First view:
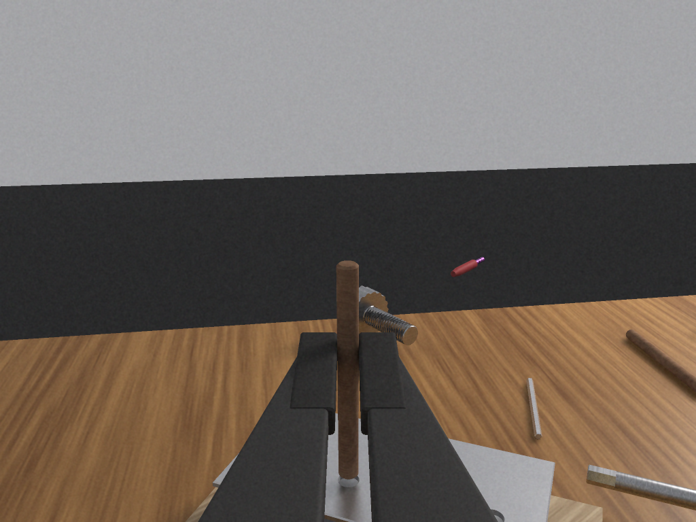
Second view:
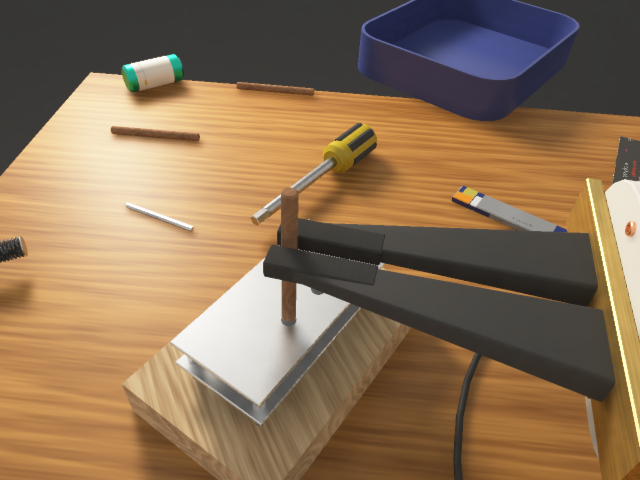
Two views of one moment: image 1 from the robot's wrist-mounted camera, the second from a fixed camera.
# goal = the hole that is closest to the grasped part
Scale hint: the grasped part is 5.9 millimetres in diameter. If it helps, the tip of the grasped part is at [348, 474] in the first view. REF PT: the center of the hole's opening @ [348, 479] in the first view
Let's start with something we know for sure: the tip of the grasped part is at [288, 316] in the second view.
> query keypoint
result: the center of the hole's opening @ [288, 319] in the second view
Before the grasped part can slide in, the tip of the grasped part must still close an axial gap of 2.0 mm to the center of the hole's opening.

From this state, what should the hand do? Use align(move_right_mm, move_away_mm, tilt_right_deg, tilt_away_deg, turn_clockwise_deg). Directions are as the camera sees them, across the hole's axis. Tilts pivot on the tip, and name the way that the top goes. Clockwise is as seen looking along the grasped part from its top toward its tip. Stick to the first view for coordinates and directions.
align(0.0, 0.0, 0, 0, 0)
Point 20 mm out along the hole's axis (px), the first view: [348, 421]
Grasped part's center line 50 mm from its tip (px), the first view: [347, 319]
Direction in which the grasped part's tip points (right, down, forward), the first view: [0.00, 0.94, 0.35]
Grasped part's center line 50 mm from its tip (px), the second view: [289, 227]
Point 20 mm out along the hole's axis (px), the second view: [288, 287]
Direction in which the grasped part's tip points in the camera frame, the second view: [-0.05, 0.72, 0.69]
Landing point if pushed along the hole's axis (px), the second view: [288, 319]
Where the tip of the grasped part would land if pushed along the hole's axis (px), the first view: [348, 479]
